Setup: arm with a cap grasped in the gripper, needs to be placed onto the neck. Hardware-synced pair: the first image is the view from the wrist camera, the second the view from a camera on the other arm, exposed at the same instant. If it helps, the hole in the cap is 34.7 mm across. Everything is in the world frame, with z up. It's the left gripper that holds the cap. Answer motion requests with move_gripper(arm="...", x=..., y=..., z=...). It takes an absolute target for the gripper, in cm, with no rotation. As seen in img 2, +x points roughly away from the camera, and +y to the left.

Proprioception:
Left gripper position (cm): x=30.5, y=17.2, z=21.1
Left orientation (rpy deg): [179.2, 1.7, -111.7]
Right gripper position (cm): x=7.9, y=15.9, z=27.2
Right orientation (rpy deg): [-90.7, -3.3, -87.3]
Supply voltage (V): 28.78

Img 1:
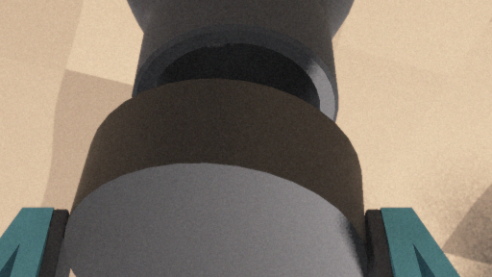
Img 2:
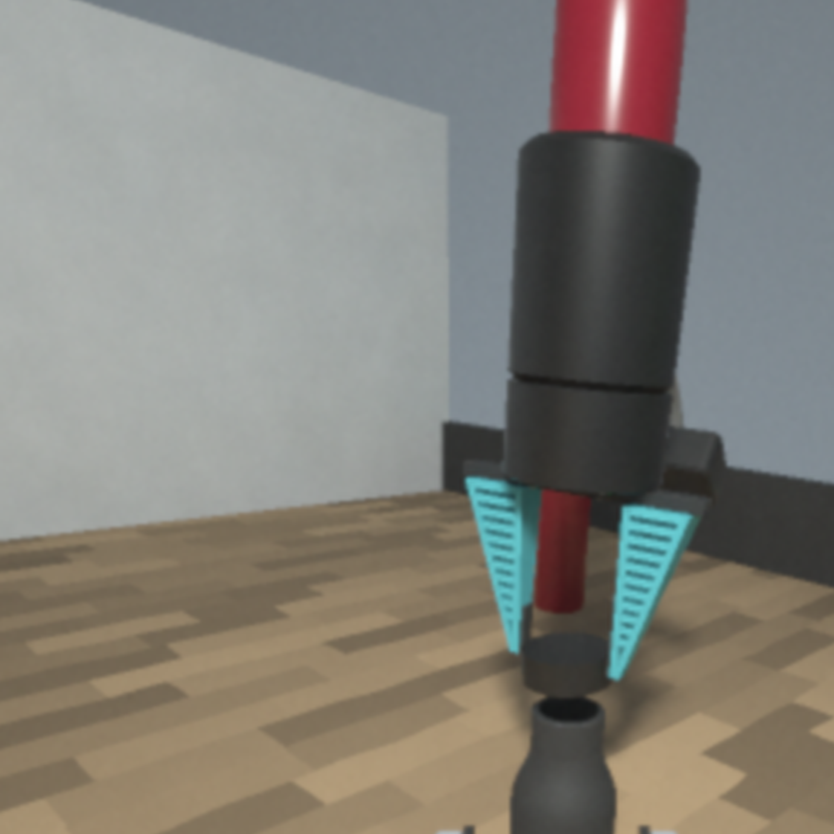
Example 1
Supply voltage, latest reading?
28.78 V

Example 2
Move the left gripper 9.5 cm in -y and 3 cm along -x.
move_gripper(arm="left", x=27.5, y=7.7, z=21.1)
